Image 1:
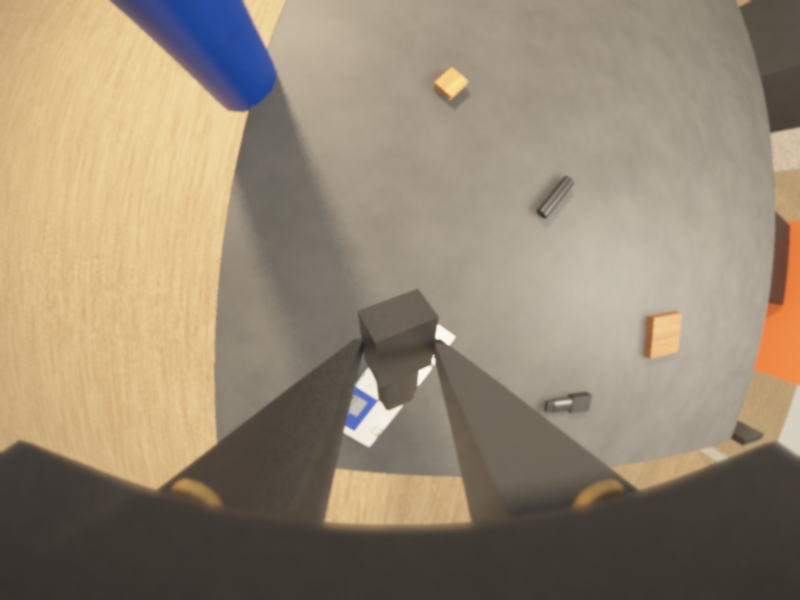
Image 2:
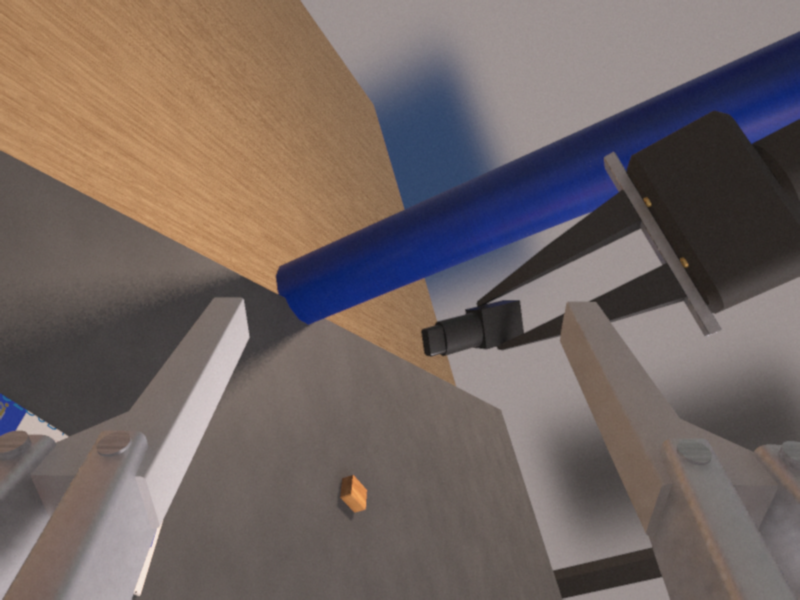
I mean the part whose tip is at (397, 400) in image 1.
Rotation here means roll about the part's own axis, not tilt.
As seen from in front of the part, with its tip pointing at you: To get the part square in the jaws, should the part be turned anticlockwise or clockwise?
anticlockwise
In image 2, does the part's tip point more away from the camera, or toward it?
toward
